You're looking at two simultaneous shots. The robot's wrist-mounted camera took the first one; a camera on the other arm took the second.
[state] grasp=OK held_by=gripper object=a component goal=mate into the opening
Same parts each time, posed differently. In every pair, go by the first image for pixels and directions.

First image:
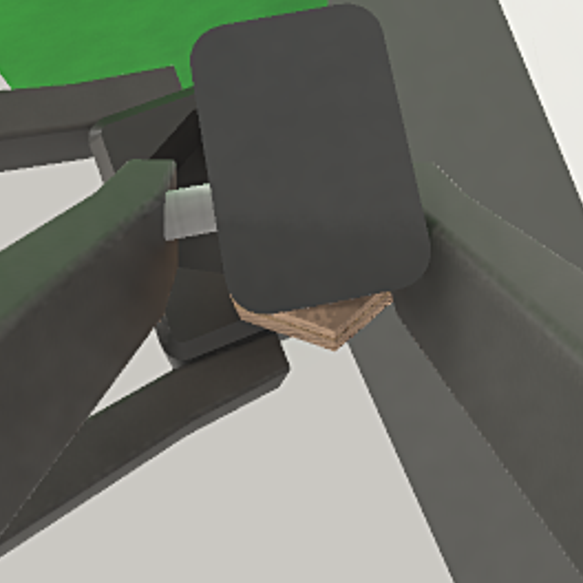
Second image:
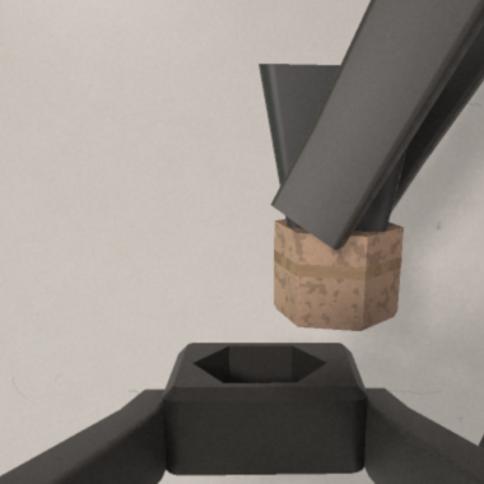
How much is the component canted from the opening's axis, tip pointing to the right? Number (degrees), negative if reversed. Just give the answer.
3

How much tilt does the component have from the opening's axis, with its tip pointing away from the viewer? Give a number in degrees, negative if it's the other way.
1

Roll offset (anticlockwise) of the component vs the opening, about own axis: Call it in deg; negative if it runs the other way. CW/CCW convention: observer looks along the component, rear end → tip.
-11

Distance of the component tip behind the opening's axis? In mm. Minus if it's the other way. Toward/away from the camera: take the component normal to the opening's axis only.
-13.8
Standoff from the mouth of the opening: 9.5 mm

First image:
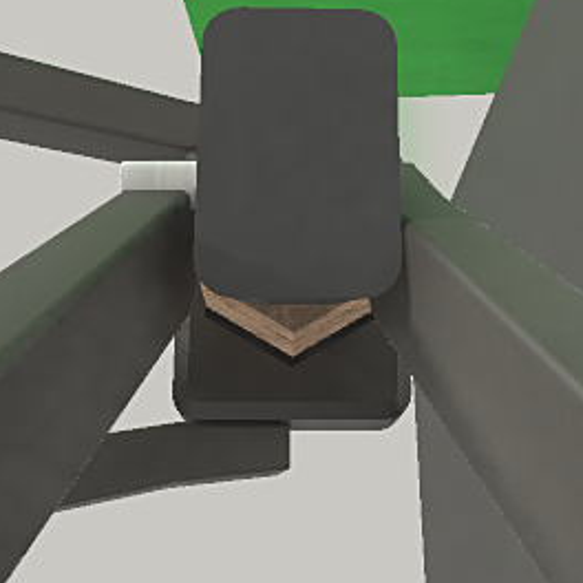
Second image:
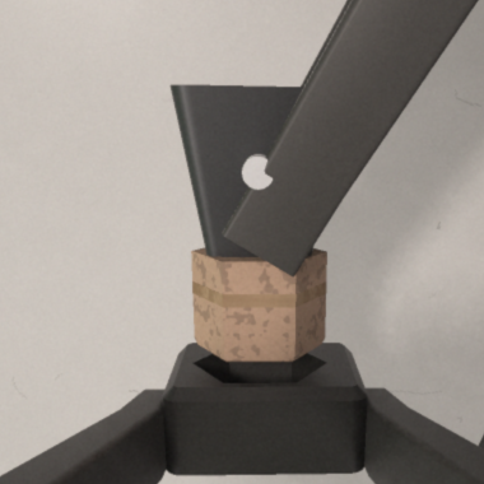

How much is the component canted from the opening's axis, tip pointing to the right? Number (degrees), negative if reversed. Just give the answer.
0

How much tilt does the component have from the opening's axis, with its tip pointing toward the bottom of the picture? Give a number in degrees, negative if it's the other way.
0

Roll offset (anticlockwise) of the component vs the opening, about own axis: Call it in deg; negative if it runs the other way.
0

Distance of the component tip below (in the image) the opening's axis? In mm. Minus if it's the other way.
0.0
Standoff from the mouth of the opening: 4.5 mm

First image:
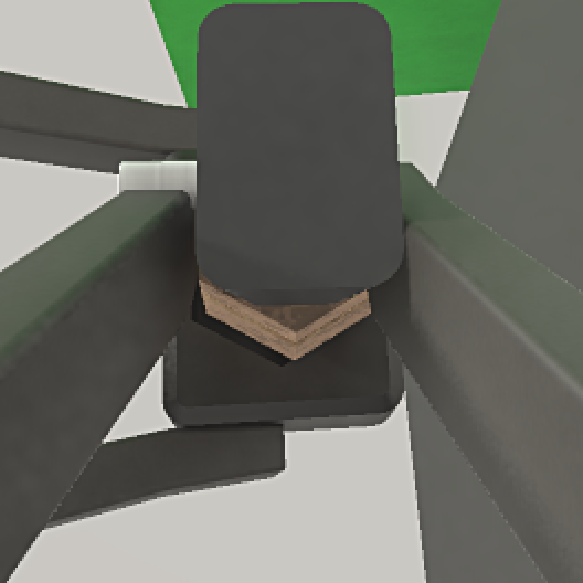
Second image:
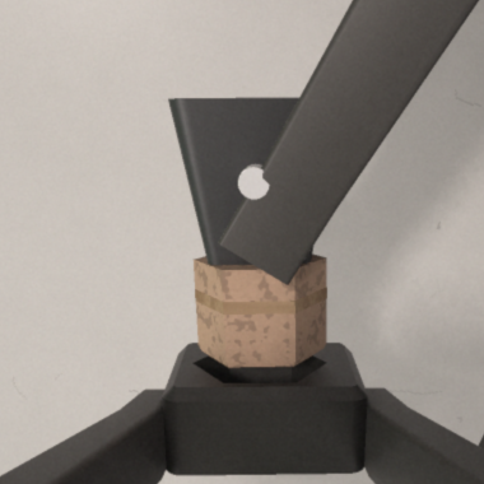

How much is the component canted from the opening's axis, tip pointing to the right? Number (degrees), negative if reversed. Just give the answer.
0

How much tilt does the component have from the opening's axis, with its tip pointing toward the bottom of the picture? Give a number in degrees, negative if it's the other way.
1

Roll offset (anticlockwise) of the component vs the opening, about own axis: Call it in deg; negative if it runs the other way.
-1

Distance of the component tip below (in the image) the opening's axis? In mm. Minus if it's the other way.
0.4
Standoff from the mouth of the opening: 2.5 mm
